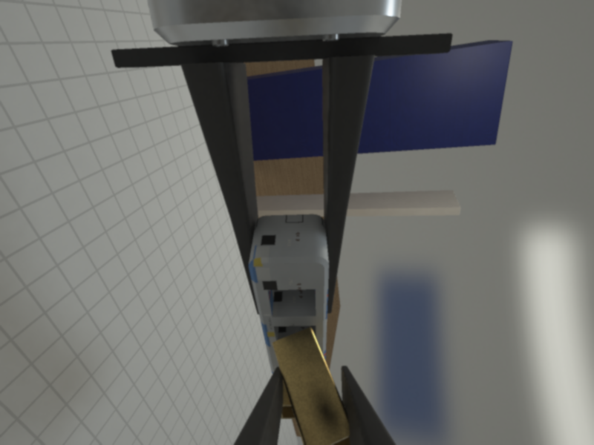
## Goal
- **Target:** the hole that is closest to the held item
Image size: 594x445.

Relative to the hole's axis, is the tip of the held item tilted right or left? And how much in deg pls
Left, 20°
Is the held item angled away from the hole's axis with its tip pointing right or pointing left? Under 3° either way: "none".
Left
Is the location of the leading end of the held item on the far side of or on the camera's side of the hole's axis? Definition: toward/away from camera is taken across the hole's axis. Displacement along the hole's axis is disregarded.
Camera's side
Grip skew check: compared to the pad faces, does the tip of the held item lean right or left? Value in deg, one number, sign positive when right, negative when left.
-20
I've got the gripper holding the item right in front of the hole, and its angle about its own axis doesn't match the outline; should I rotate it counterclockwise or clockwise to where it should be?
Rotate it 6° clockwise.
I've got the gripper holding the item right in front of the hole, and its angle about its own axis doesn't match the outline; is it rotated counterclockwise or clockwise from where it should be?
It's rotated 6° counterclockwise from where it should be.
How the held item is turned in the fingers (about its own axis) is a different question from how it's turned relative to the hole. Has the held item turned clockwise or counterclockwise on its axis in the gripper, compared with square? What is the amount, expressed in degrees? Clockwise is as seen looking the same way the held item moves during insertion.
Counterclockwise, 6°
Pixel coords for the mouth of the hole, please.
[295, 336]
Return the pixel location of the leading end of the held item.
[294, 343]
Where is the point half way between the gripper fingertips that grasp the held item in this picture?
[312, 383]
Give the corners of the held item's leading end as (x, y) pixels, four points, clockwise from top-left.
[271, 342], [311, 326], [315, 344], [279, 359]
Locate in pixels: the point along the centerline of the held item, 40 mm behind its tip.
[327, 433]
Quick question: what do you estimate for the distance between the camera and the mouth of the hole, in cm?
17.2 cm
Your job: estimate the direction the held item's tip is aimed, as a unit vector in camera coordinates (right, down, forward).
[-0.33, -0.64, 0.70]
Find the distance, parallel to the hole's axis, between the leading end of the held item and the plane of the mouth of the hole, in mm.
6.5 mm
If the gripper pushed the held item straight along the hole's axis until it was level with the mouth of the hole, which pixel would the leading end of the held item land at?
[294, 331]
